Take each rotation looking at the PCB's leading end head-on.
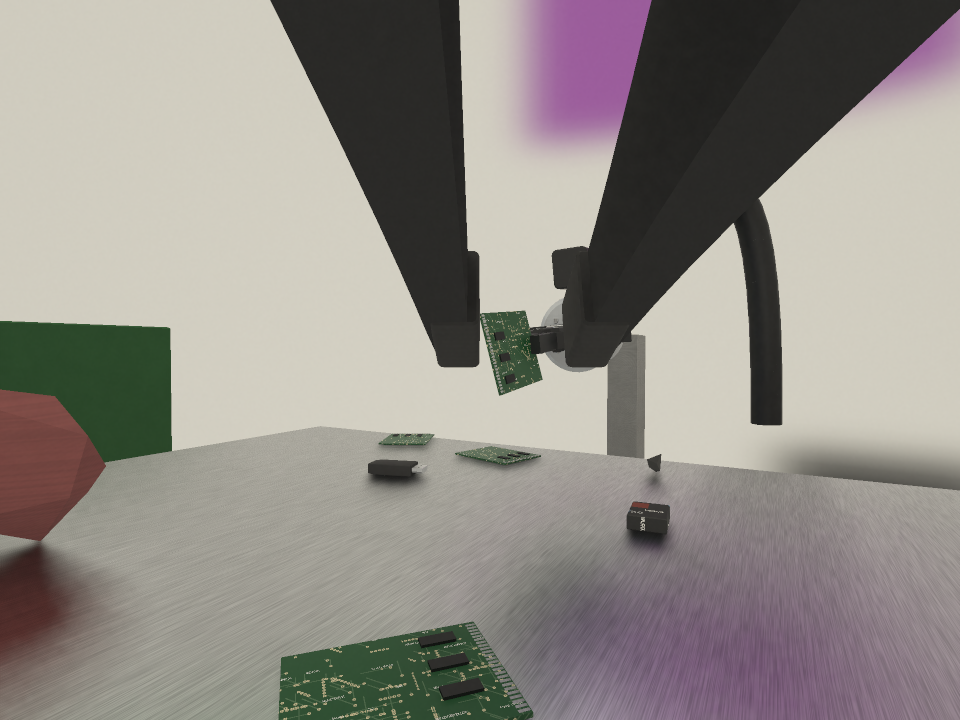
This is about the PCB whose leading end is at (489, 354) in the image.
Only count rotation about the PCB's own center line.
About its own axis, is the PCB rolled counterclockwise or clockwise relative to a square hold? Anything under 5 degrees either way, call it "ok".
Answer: counterclockwise

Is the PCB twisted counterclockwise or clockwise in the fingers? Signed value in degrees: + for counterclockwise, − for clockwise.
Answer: 9.9
